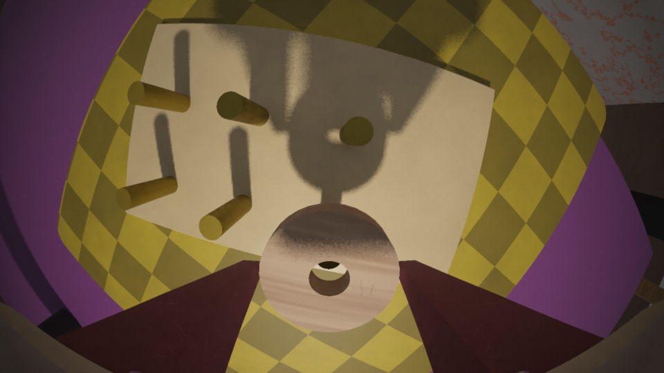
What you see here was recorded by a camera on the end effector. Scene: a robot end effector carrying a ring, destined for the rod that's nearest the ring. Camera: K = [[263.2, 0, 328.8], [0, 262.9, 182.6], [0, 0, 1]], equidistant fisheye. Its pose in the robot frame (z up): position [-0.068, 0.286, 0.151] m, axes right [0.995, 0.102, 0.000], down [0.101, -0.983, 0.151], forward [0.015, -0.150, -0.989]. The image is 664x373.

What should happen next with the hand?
It's lined up and straight, so guide it straight on.
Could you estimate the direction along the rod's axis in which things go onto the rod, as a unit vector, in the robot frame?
[0.00, 0.00, -1.00]
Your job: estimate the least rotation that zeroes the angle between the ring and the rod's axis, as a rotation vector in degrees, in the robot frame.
[0, 0, 0]
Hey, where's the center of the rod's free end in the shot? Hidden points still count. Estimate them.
x=328, y=257
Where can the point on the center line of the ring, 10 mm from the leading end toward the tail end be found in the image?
x=329, y=277
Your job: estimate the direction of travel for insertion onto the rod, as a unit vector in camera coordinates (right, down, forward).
[0.00, -0.15, 0.99]
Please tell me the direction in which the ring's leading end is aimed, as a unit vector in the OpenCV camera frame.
[0.00, -0.15, 0.99]
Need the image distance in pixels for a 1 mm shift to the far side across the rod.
2.2
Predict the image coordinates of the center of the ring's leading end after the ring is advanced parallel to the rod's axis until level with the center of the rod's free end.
x=329, y=257
